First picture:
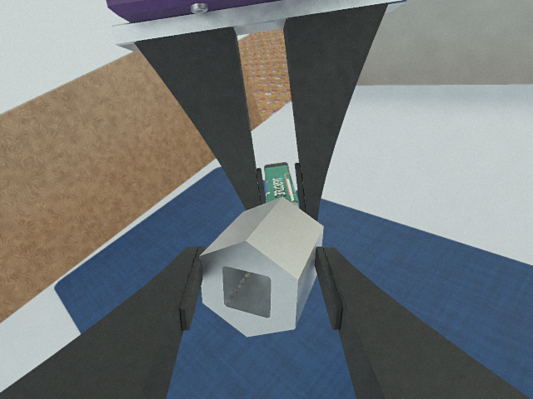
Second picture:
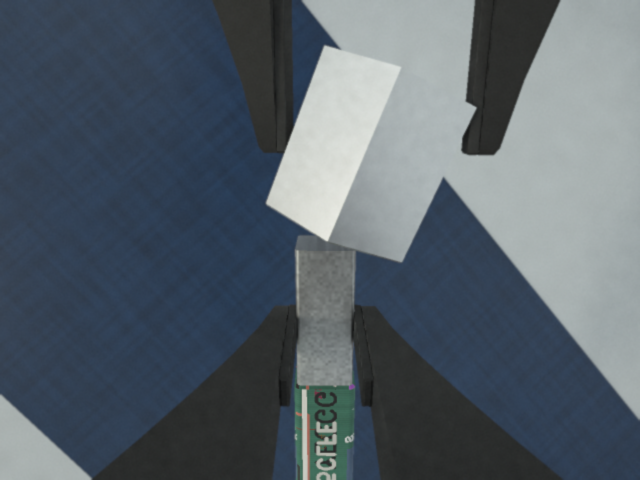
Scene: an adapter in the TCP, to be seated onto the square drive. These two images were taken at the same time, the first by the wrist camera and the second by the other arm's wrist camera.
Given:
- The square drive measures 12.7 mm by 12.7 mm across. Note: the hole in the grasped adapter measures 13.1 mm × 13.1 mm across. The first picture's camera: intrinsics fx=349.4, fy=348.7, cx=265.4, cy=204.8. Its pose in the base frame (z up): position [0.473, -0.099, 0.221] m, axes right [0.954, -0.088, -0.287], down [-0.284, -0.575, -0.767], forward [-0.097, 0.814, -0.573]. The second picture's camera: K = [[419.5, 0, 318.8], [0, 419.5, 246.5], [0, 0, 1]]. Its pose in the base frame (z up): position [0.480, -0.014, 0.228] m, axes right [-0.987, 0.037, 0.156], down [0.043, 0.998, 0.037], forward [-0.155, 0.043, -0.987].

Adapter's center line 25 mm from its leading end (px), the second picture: (391, 101)
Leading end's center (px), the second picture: (337, 226)
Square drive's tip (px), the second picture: (325, 242)

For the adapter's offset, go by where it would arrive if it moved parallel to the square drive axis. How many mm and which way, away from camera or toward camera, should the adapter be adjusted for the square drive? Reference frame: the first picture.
9.8 mm away from the camera.

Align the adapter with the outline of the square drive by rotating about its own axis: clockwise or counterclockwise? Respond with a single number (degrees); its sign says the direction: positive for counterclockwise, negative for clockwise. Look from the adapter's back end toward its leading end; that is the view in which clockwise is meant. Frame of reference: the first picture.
9

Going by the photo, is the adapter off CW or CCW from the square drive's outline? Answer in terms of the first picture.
It's off 9° CW.
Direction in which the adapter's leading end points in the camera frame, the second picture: [-0.37, 0.89, 0.26]

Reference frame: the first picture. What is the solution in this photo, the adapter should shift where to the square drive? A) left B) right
B
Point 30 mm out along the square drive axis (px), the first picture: (299, 312)
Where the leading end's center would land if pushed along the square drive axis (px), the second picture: (337, 255)
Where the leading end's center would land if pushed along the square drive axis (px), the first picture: (280, 231)

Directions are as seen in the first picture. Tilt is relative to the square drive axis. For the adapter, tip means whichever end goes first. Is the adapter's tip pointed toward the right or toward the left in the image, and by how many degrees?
Toward the right, 22°

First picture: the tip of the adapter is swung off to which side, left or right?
right
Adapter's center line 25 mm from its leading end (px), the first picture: (251, 285)
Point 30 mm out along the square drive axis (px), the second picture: (325, 99)
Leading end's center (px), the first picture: (281, 239)
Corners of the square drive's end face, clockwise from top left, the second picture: (298, 235), (351, 235), (356, 250), (294, 250)
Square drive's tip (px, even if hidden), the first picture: (290, 255)
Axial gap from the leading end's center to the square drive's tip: 5.9 mm
